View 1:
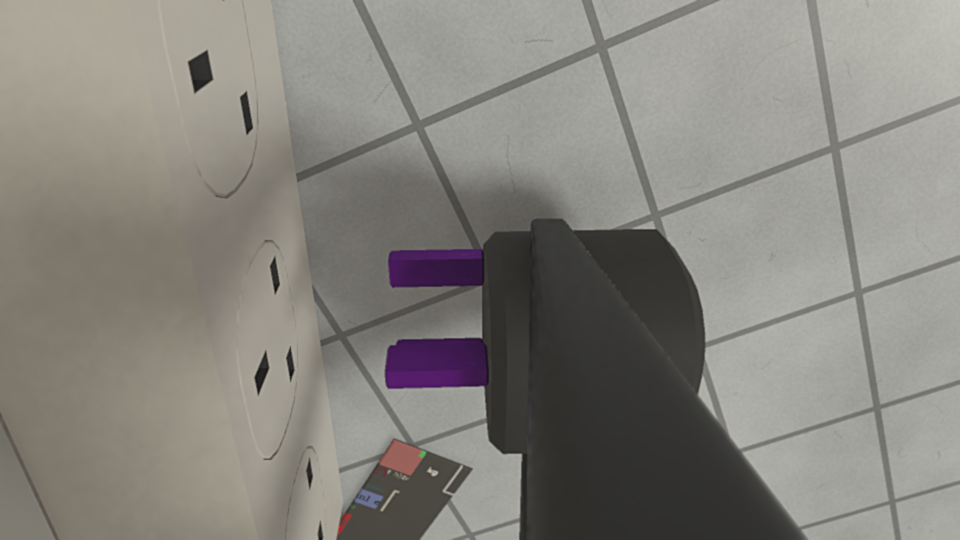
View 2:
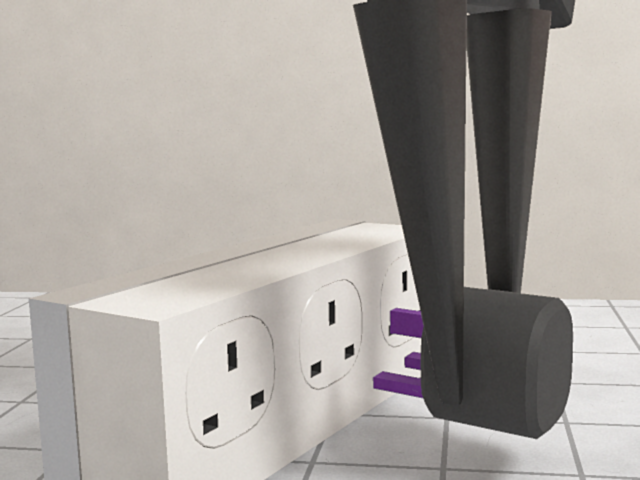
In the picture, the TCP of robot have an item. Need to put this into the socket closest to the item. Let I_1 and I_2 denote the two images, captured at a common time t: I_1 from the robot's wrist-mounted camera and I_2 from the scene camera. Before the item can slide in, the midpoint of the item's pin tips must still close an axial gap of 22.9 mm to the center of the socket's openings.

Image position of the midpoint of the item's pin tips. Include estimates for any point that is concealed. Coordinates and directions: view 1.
[389, 342]
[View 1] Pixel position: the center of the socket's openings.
[271, 348]
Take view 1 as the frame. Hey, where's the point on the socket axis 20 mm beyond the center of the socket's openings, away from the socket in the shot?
[374, 346]
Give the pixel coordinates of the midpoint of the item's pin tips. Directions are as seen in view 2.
[392, 342]
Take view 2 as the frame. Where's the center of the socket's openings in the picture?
[332, 333]
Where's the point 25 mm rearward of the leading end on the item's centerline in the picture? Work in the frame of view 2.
[461, 353]
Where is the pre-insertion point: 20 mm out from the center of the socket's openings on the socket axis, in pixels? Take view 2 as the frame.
[383, 341]
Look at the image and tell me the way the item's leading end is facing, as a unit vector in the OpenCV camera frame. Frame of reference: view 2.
[-0.84, -0.08, 0.54]
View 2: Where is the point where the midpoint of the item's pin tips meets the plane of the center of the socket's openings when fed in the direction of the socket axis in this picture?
[334, 333]
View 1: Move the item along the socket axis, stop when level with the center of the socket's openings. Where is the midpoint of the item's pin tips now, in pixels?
[271, 344]
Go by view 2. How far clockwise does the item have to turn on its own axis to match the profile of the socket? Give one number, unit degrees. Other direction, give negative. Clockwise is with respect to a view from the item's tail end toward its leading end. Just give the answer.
1
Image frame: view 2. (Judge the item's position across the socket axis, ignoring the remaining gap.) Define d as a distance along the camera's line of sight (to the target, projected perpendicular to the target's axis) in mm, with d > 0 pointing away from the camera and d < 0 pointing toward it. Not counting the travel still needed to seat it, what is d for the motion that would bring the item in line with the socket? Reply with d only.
-0.9
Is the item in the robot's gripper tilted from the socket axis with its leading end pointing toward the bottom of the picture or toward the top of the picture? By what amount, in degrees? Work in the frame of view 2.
Up, 1°
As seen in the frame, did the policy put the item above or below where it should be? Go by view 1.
Above
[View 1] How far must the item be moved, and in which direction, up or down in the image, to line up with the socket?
0.8 mm down
